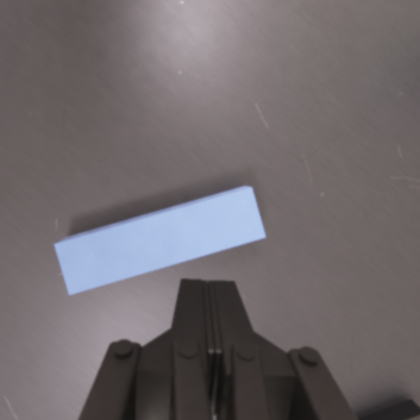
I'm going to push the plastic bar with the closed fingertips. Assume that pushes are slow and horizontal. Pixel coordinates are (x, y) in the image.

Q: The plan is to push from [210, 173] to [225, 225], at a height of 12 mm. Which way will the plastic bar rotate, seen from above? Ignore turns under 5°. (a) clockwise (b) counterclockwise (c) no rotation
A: a
